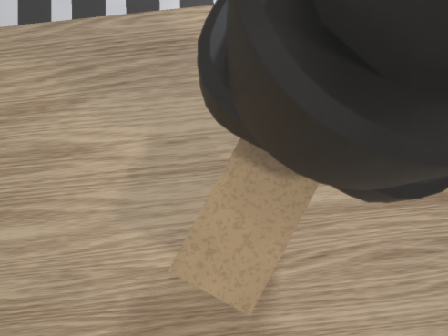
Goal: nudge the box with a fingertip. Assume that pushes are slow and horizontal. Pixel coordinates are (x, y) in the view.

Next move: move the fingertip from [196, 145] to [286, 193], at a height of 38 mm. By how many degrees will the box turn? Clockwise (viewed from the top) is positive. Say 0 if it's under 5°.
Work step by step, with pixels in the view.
In the view, it goes mostly right.
The center of mass is at [239, 224].
The push's line passes above the center of mass.
Pushing right, above the center of mass, turns it clockwise.
Answer: 56
